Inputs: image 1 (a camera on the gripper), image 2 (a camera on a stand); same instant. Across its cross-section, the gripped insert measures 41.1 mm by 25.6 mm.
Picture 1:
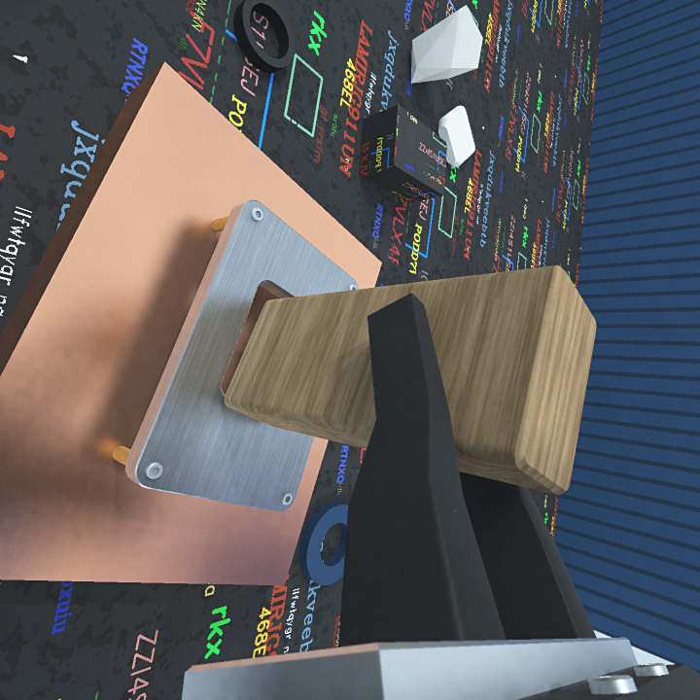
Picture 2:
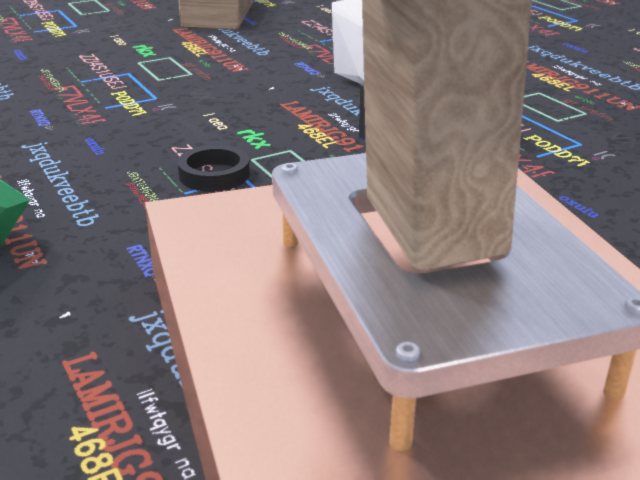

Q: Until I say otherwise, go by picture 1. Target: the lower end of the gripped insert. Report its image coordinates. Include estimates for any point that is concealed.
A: [271, 363]
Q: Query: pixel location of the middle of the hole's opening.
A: [271, 349]
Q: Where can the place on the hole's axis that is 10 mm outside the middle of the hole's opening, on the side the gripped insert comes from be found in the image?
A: [289, 350]
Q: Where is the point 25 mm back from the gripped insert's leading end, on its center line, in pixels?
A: [315, 366]
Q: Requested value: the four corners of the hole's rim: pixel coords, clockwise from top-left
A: [263, 278], [315, 312], [280, 416], [219, 393]
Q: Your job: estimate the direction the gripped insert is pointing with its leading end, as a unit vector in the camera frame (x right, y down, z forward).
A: [-0.69, -0.01, 0.72]
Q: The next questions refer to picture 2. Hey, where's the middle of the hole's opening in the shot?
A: [424, 222]
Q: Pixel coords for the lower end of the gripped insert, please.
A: [434, 223]
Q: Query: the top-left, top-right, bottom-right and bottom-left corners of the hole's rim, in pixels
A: [347, 192], [438, 180], [512, 255], [407, 273]
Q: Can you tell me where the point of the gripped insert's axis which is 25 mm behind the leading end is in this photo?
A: [436, 136]
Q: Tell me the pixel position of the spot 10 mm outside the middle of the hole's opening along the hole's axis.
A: [427, 188]
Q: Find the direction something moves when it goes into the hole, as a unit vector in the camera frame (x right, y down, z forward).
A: [-0.01, 0.86, 0.51]
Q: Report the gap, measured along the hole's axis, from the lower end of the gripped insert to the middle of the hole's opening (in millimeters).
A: 2.4
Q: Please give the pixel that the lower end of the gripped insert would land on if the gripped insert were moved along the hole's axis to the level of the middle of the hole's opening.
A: [434, 231]
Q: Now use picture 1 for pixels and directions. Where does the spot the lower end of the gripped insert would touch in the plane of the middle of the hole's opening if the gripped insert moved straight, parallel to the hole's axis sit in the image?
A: [267, 363]
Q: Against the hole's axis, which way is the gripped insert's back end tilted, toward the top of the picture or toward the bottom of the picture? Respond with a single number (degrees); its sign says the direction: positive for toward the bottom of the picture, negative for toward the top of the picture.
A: -1
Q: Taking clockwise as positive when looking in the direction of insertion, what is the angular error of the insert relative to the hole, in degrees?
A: 3°
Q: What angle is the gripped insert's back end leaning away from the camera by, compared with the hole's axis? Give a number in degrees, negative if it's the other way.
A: -4
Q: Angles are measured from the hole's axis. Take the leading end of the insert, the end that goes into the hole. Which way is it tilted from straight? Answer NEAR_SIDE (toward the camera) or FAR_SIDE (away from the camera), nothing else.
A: FAR_SIDE
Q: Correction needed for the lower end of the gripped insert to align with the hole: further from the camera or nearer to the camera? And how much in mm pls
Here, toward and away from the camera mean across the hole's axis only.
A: 1.5 mm further
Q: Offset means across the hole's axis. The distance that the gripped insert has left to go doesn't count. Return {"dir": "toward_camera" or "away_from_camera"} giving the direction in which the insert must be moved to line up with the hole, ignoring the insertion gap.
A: {"dir": "away_from_camera"}
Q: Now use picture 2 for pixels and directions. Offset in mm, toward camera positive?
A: 4.8 mm
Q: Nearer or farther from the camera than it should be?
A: nearer
